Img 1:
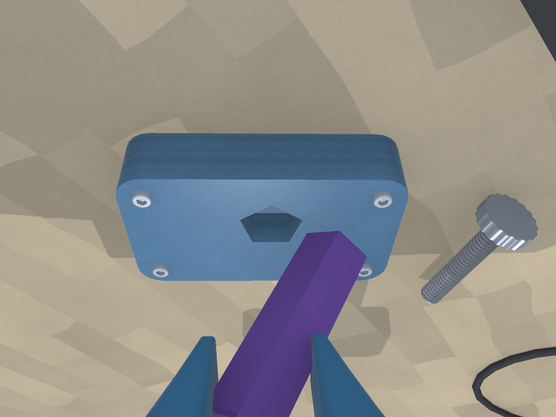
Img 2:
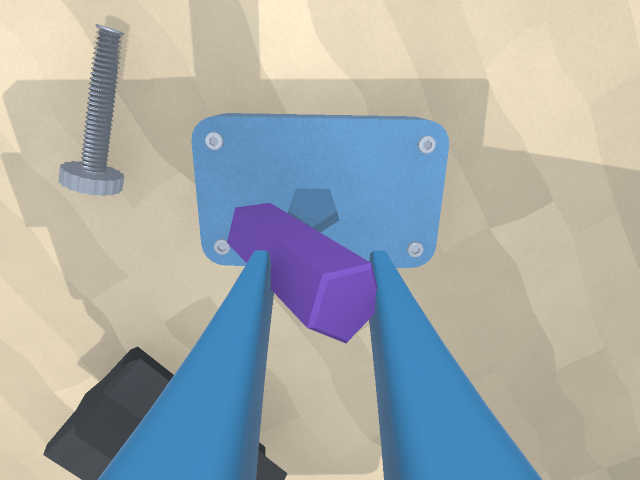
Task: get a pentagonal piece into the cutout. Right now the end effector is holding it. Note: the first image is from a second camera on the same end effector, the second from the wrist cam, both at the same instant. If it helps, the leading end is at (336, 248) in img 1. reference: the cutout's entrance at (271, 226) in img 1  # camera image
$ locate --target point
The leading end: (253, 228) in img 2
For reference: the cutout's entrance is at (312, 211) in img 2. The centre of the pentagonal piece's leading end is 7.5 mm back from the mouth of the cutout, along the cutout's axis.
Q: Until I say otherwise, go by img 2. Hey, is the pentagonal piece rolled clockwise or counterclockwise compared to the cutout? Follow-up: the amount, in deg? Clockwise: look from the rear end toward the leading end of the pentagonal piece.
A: counterclockwise, 1°
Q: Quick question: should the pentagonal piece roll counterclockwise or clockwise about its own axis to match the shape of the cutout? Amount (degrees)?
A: clockwise, 1°
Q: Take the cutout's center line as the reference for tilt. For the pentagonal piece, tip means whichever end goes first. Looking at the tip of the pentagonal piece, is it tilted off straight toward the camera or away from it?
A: Away
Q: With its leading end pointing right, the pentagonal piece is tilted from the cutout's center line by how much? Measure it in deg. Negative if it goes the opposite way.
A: -27
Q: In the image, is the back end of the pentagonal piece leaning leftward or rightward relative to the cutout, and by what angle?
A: Rightward, 27°
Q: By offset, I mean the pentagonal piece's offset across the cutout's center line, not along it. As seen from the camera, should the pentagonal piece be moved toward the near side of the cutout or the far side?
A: near
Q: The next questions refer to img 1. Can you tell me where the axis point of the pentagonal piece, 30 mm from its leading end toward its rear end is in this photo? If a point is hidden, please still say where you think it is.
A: (270, 371)
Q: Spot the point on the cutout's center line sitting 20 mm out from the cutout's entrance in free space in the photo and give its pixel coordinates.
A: (272, 306)
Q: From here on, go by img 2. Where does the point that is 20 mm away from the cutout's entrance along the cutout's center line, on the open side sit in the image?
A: (311, 239)
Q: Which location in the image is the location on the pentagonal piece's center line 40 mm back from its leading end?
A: (344, 301)
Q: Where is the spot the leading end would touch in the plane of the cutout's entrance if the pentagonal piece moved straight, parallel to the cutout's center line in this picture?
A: (257, 218)
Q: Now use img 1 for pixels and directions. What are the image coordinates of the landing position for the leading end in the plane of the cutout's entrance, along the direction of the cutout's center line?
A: (333, 220)
